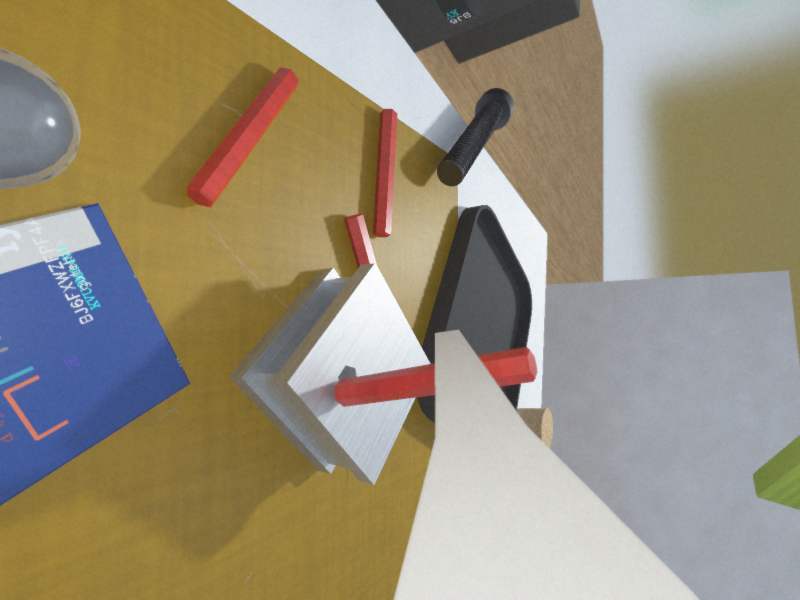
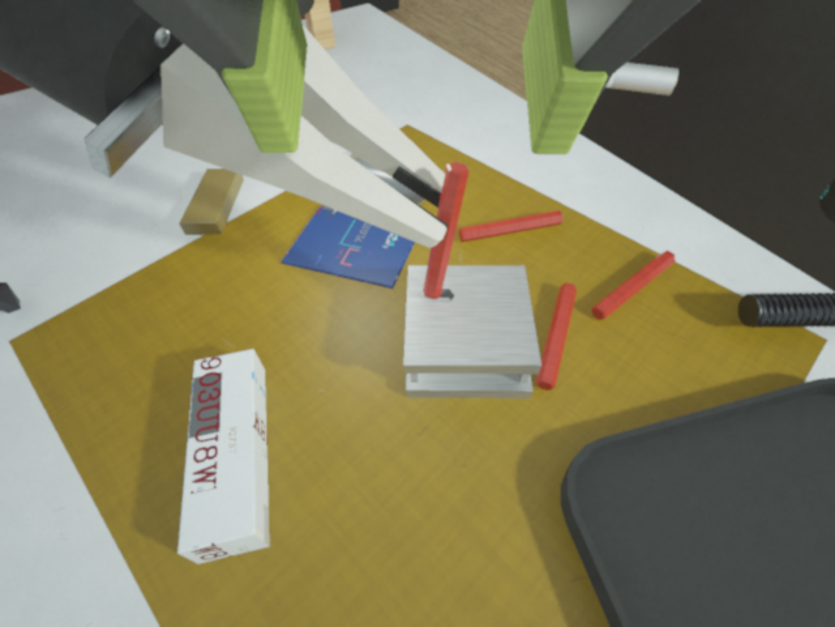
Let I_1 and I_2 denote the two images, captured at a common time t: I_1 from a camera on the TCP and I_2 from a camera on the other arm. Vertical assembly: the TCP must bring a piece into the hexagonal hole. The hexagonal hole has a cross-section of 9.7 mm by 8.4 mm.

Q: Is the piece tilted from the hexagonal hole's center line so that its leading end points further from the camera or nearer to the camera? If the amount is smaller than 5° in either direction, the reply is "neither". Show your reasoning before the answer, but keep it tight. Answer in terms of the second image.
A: If it were straight, the piece would be seen about 41° from end-on
It's seen about 48° from end-on
Its back end leans 48 - 41 = 7° further from the camera, so its leading end points nearer to the camera
=> Nearer
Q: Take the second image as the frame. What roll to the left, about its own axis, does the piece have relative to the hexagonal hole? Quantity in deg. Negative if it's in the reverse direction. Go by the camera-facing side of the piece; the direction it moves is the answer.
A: 19
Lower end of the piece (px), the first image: [341, 393]
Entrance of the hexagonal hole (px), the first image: [348, 379]
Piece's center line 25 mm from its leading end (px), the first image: [408, 383]
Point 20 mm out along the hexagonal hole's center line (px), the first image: [399, 384]
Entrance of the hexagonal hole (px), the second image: [443, 295]
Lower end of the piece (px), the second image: [431, 294]
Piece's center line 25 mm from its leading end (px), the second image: [441, 248]
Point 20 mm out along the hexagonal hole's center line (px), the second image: [444, 263]
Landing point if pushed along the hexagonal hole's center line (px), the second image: [431, 295]
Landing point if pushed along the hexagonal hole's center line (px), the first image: [339, 393]
